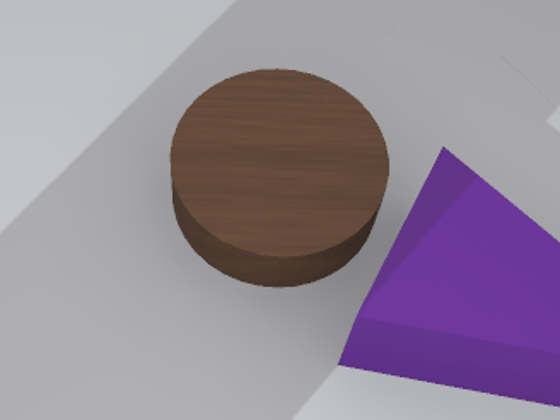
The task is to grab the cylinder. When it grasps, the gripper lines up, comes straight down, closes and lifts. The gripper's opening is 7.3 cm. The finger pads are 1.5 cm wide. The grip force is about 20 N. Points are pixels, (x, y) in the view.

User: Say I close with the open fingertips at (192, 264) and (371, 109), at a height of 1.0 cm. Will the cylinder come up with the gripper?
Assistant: Yes
